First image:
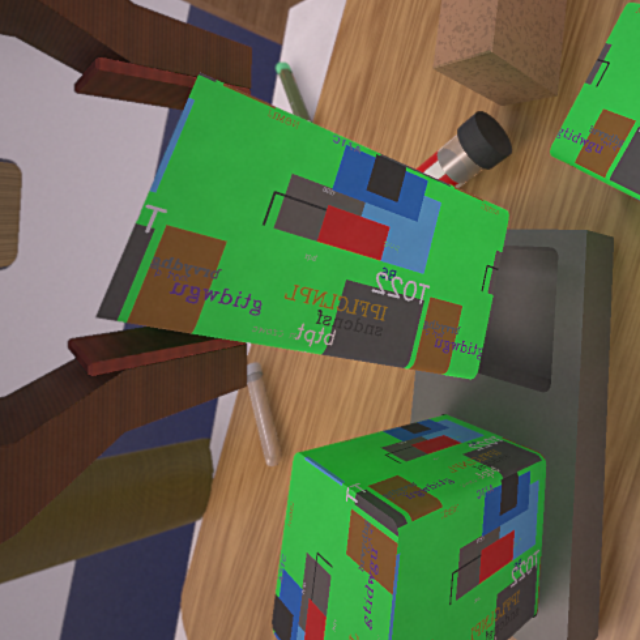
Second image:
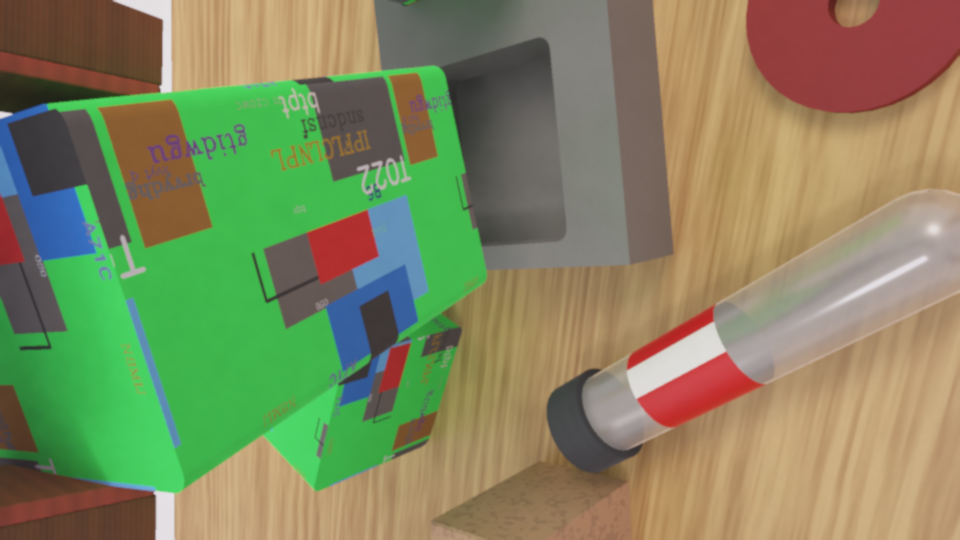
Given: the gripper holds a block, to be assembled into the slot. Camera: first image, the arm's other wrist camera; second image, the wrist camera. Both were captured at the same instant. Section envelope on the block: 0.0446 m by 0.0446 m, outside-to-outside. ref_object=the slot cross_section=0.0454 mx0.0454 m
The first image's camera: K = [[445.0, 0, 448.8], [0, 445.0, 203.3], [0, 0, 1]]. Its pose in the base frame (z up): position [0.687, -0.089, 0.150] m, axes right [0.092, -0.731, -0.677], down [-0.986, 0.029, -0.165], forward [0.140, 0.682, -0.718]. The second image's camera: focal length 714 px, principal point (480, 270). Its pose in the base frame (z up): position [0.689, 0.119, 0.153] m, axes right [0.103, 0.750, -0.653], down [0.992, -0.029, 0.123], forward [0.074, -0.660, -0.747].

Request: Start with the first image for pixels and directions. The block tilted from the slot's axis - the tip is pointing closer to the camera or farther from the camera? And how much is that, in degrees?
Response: 11 deg closer
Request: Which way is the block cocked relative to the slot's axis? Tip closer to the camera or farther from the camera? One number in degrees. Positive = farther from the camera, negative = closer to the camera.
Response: -11
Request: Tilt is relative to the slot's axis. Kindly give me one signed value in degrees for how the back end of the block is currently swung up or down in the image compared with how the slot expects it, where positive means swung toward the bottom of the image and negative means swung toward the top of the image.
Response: -12°
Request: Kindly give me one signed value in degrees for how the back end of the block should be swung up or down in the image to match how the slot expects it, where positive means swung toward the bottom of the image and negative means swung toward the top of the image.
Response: +12°
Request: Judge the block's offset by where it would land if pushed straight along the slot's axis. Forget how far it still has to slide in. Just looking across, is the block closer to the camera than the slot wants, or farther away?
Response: closer
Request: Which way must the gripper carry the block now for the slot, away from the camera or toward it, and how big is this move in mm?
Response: Away from the camera, 4.2 mm.
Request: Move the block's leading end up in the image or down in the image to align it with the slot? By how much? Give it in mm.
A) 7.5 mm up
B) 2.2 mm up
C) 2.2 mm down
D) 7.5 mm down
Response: D
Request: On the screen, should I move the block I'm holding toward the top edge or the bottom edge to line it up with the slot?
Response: bottom
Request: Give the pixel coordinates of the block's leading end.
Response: (444, 285)
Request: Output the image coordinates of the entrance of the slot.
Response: (496, 309)
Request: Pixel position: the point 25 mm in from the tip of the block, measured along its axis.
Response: (370, 263)
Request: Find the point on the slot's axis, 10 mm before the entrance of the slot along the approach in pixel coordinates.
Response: (478, 310)
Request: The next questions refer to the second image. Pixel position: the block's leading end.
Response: (376, 192)
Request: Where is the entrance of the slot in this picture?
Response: (481, 152)
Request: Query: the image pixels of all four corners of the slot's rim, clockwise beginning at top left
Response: (406, 77), (548, 34), (568, 241), (425, 250)
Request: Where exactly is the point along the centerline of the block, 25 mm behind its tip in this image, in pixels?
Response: (298, 219)
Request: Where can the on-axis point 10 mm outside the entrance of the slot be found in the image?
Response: (452, 152)
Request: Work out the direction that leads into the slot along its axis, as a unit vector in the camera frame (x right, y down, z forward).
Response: [0.65, -0.12, 0.75]
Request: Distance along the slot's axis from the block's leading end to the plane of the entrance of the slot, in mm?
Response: 31.3 mm
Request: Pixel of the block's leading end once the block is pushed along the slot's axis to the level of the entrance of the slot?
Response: (473, 186)
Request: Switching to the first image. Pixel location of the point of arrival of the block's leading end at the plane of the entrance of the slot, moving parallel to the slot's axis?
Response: (506, 288)
